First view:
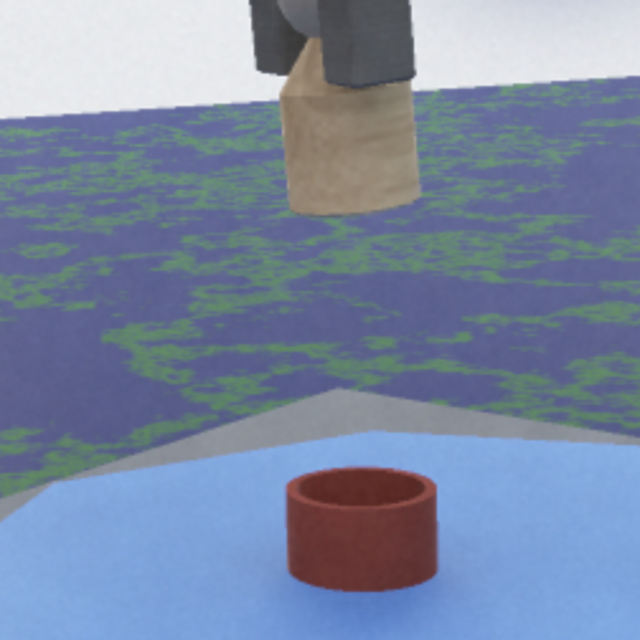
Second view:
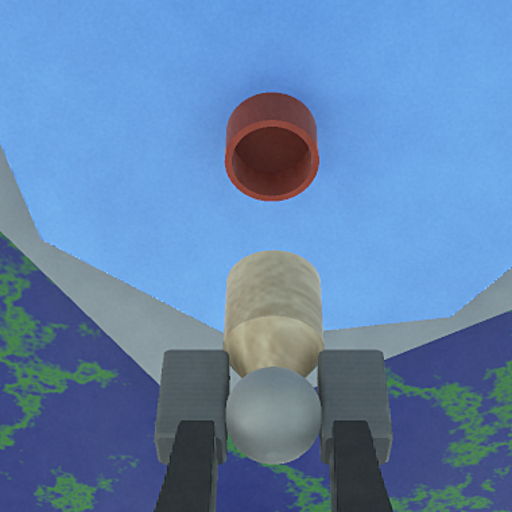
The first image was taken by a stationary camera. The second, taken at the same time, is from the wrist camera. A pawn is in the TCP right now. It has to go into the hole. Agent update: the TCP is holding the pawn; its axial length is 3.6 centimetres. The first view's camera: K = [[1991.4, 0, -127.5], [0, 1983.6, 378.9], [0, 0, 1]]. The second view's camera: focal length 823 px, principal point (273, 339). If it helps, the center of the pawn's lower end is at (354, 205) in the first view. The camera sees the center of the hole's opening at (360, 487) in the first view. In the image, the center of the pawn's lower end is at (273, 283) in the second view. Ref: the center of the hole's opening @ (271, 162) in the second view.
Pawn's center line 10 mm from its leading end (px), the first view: (348, 127)

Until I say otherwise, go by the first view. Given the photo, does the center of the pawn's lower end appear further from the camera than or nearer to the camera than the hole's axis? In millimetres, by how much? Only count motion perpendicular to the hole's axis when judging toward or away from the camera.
0 mm
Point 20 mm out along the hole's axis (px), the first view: (357, 340)
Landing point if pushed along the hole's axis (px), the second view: (271, 162)

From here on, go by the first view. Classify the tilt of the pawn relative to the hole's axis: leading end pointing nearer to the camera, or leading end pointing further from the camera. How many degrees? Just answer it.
Further, 1°
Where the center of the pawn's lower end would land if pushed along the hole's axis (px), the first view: (360, 487)

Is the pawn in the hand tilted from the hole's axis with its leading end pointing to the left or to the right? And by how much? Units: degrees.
Right, 4°

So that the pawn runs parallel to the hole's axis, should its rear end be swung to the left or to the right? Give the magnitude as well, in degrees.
Right, 4°
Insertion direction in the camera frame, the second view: [-0.01, -0.71, 0.71]
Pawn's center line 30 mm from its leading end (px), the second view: (273, 424)
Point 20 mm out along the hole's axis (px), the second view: (272, 221)
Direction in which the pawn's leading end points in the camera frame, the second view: [0.00, -0.75, 0.66]
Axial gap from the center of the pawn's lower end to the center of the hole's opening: 38 mm
